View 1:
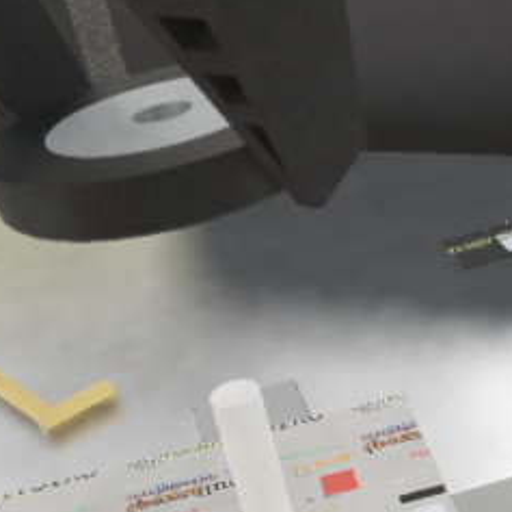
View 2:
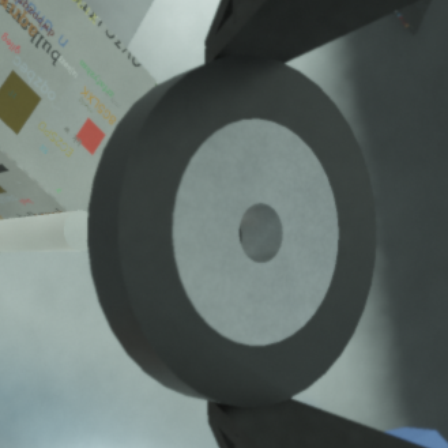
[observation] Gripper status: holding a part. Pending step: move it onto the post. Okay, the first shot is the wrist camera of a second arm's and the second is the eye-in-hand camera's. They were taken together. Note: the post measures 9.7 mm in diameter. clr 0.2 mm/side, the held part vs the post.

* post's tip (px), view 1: (234, 393)
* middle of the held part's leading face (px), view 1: (178, 166)
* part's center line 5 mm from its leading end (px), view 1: (169, 136)
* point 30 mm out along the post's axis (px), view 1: (194, 249)
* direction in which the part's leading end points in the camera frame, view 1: [0.17, 0.80, 0.57]
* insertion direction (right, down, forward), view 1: [0.14, 0.79, 0.59]
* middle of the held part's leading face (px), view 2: (221, 237)
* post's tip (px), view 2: (80, 230)
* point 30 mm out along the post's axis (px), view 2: (164, 224)
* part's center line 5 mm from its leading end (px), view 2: (242, 234)
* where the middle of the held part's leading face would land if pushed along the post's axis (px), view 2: (79, 242)
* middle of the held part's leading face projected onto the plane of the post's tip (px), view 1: (243, 399)
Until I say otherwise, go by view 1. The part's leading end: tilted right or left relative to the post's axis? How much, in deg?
right, 1.3 degrees
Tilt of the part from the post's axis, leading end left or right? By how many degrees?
right, 1.3 degrees
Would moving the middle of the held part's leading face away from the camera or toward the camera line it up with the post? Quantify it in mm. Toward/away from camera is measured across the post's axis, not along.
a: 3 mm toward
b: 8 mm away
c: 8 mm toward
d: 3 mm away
d
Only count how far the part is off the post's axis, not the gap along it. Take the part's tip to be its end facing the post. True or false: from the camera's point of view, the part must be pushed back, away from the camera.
True
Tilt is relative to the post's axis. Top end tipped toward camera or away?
away
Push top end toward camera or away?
toward
